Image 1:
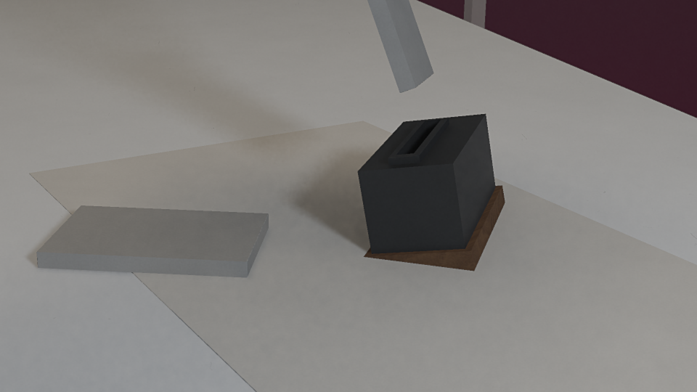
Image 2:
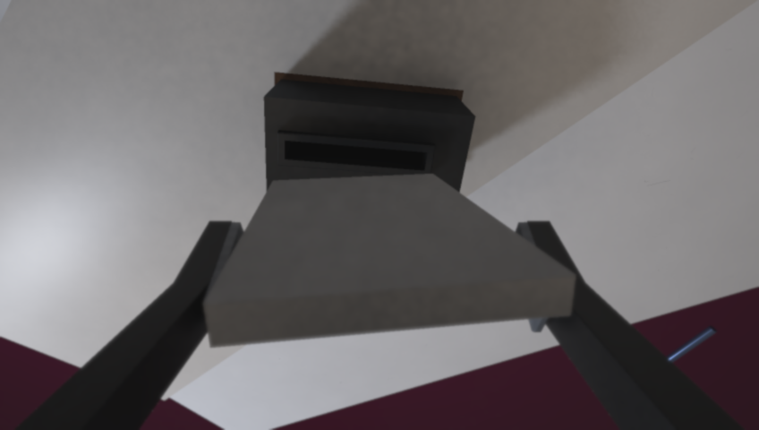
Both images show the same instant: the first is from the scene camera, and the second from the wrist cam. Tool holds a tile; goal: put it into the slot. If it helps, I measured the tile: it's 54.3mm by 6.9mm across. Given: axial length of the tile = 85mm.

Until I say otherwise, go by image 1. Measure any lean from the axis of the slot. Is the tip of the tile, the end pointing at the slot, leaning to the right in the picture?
Yes
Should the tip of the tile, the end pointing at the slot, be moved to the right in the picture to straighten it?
No
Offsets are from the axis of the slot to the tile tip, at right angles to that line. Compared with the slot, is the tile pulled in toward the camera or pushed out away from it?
Pulled in
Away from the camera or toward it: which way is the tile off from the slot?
toward
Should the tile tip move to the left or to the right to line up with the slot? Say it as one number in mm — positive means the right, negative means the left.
-2.6
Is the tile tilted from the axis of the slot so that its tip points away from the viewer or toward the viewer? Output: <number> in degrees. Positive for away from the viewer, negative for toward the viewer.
-7
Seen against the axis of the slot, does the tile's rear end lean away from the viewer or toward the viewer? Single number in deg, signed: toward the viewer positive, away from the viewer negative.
-7
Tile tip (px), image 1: [417, 82]
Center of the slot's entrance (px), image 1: [419, 136]
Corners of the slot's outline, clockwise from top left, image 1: [424, 120], [441, 119], [413, 153], [395, 154]
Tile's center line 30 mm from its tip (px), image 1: [394, 15]
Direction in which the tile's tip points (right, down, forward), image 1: [0.34, 0.93, 0.14]
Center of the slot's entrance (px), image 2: [356, 155]
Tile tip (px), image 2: [355, 186]
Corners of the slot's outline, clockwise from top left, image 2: [284, 140], [427, 152], [424, 170], [284, 159]
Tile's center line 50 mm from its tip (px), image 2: [372, 233]
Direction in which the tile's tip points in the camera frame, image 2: [-0.13, -0.28, 0.95]
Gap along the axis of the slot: 23.4 mm
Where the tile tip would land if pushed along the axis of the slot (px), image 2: [356, 162]
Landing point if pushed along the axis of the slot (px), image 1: [425, 135]
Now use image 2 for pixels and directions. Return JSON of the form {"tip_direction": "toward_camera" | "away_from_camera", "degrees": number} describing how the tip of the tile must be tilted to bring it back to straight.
{"tip_direction": "toward_camera", "degrees": 12}
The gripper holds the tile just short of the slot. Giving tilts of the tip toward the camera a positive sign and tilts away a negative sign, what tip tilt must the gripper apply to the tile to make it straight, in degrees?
+12°
